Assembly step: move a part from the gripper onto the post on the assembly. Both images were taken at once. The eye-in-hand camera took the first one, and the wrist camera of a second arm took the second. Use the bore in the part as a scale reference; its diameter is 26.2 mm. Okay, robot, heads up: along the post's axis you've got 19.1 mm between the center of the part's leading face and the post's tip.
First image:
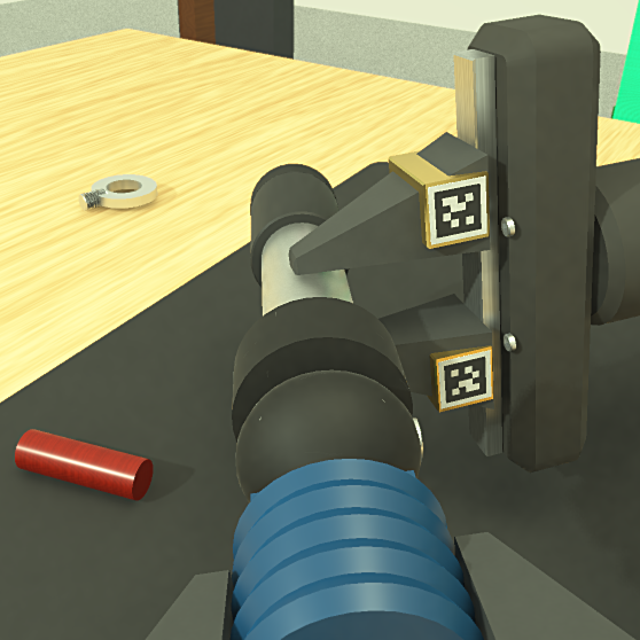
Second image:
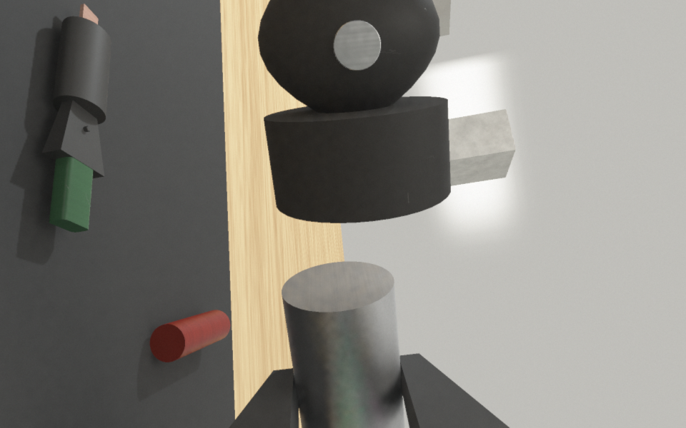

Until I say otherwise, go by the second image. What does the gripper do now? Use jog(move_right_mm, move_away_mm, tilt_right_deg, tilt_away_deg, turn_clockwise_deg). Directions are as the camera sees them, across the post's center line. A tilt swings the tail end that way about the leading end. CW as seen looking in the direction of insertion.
jog(-7.0, -0.2, 0, 0, 0)
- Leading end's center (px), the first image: [316, 370]
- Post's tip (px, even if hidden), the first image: [314, 354]
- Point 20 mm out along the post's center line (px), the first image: [320, 400]
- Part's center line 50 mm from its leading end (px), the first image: [339, 534]
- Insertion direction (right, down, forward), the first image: [-0.08, -0.43, 0.90]
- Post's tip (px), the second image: [337, 284]
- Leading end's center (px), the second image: [362, 195]
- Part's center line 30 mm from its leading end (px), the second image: [348, 39]
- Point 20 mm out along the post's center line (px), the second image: [327, 194]
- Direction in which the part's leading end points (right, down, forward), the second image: [0.10, 0.95, 0.30]
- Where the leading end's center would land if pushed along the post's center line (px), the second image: [370, 280]
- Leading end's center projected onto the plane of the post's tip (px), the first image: [310, 328]
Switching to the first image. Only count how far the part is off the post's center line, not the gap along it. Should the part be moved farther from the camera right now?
Yes
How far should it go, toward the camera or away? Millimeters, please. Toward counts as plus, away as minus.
-7.0 mm
